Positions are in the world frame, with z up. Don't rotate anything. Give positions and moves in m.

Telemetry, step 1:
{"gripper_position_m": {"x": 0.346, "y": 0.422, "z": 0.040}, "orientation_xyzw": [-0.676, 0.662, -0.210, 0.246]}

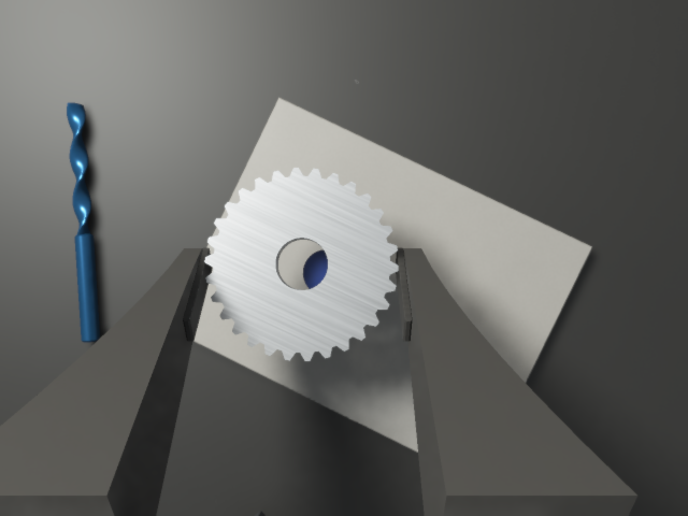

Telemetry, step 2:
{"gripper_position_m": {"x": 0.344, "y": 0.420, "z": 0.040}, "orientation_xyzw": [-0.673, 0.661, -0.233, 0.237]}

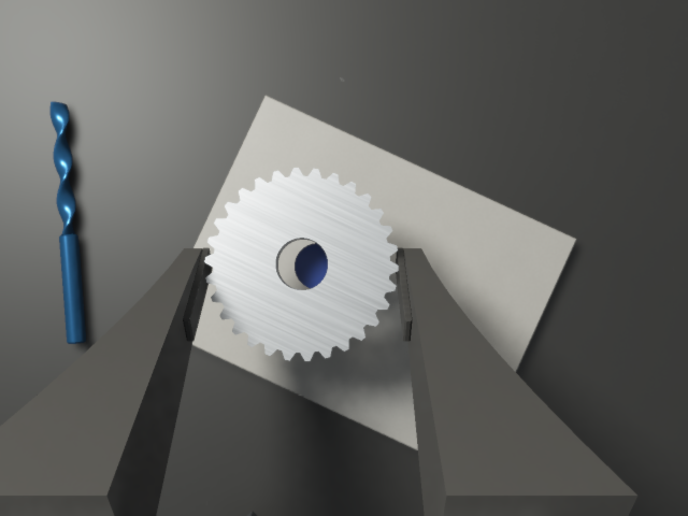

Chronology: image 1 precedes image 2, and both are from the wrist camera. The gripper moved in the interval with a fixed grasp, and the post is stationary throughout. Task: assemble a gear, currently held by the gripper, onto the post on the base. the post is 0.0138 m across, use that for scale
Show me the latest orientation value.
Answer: [-0.673, 0.661, -0.233, 0.237]
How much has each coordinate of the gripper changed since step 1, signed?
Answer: {"x": -0.002, "y": -0.002, "z": 0.000}
